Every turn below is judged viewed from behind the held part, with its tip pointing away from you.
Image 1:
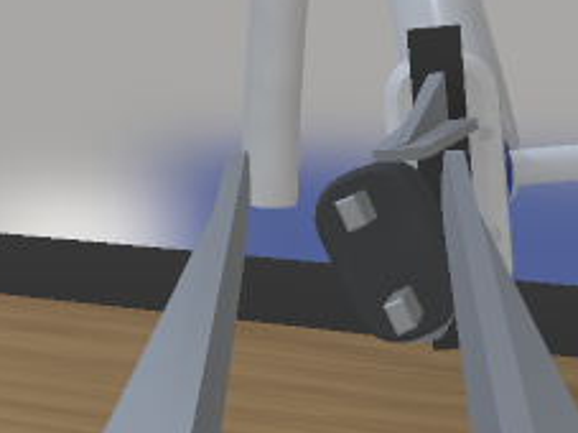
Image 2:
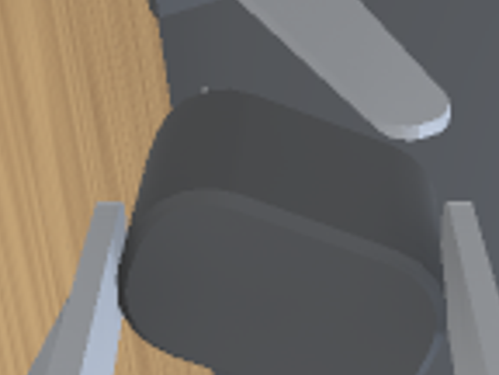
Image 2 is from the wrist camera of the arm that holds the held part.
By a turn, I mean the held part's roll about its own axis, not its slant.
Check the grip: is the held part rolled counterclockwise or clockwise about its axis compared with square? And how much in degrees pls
clockwise, 21 degrees
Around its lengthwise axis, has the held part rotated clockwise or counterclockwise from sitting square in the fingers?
clockwise
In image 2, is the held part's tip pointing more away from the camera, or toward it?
away
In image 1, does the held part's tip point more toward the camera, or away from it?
toward
